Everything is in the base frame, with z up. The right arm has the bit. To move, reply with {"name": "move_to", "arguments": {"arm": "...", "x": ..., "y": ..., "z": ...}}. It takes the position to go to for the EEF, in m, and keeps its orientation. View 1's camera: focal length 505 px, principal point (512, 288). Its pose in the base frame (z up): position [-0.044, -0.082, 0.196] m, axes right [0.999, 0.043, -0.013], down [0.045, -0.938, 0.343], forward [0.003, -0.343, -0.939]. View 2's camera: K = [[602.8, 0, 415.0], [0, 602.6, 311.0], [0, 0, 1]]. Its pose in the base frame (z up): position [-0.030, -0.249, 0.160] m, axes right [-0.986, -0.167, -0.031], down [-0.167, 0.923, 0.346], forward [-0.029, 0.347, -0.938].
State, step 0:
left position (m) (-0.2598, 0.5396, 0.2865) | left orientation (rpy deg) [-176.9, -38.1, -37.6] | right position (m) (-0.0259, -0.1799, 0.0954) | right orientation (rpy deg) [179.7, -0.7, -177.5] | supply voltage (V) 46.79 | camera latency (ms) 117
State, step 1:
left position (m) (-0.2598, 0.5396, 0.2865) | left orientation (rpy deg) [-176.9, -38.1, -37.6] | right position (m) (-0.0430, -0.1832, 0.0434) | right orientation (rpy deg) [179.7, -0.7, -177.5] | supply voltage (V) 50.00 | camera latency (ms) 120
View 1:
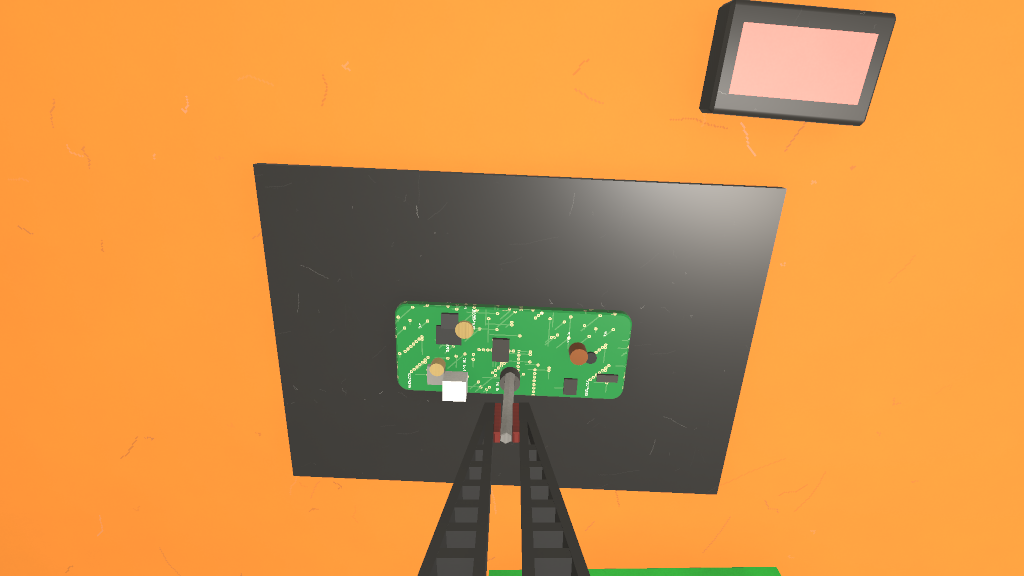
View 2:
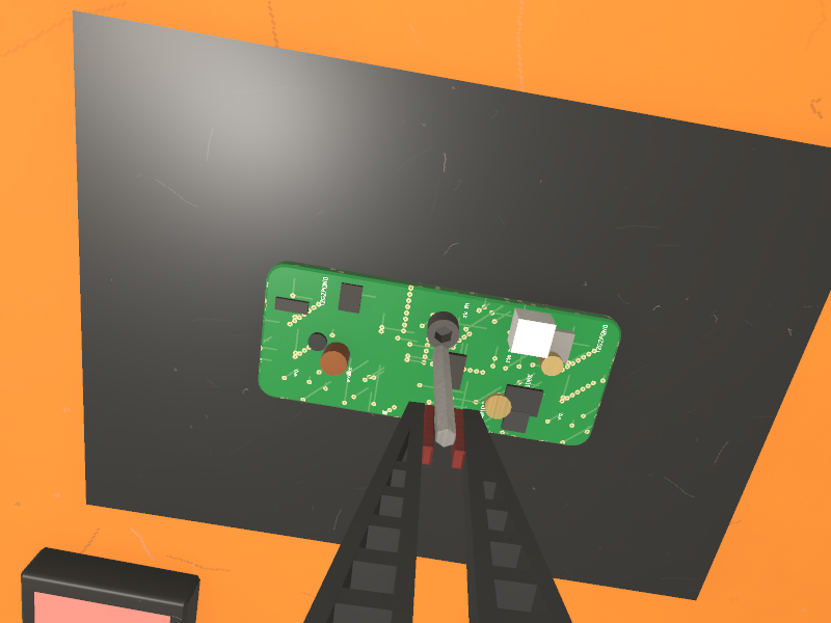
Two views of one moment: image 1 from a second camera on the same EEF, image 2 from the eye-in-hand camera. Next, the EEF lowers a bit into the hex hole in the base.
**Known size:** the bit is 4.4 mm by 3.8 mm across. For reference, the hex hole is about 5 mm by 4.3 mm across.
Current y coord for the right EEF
-0.1832

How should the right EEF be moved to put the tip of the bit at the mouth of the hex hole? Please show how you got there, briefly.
Now at (-0.0430, -0.1832, 0.0434)
Move by (0.0001, -0.0042, -0.0016)
x: -0.0430 + 0.0001 = -0.0429
y: -0.1832 - 0.0042 = -0.1874
z: 0.0434 - 0.0016 = 0.0418
Answer: {"name": "move_to", "arguments": {"arm": "right", "x": -0.0429, "y": -0.1874, "z": 0.0418}}

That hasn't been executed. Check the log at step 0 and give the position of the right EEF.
(-0.0259, -0.1799, 0.0954)

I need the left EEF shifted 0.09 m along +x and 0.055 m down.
{"name": "move_to", "arguments": {"arm": "left", "x": -0.1698, "y": 0.5396, "z": 0.2315}}
